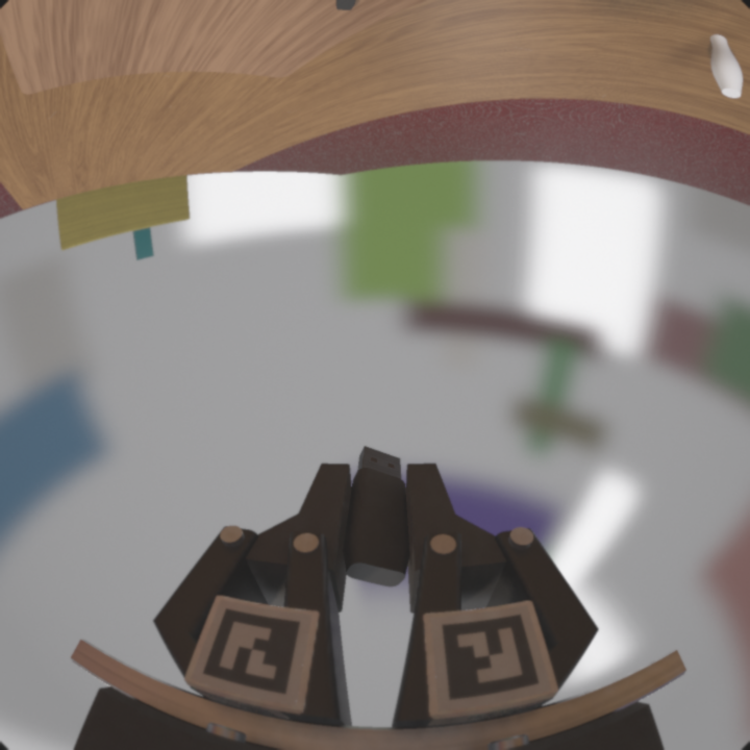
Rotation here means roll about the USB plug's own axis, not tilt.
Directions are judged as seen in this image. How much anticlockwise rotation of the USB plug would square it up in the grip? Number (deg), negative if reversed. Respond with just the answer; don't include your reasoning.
24
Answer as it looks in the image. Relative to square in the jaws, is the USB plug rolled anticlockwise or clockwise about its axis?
clockwise
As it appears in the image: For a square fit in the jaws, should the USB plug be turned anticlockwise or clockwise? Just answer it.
anticlockwise
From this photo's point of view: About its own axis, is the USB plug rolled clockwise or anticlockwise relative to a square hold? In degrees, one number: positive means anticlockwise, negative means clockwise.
-24
